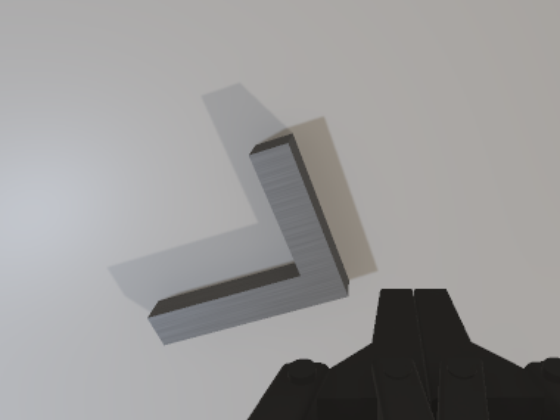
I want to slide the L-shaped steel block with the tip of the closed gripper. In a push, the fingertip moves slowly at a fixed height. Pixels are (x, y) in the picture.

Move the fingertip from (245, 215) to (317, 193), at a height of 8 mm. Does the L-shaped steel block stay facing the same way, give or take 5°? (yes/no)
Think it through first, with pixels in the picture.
In the picture, it goes mostly right.
The center of mass is at (266, 265).
The push's line passes above the center of mass.
Pushing right, above the center of mass, turns it clockwise.
Answer: no
